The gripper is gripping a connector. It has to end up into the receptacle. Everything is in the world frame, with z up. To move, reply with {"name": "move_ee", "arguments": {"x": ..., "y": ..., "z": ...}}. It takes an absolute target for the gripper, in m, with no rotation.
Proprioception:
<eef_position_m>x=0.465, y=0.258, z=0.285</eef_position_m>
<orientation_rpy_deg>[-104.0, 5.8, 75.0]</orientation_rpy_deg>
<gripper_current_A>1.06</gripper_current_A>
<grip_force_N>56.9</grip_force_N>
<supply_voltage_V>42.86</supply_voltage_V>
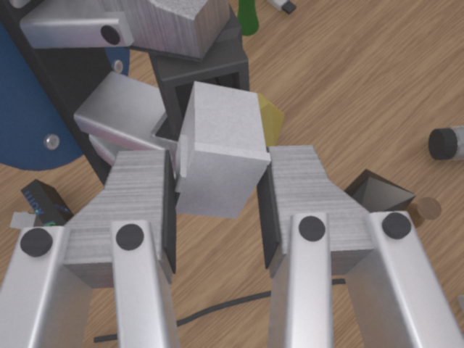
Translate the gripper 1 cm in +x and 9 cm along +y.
{"name": "move_ee", "arguments": {"x": 0.475, "y": 0.348, "z": 0.285}}
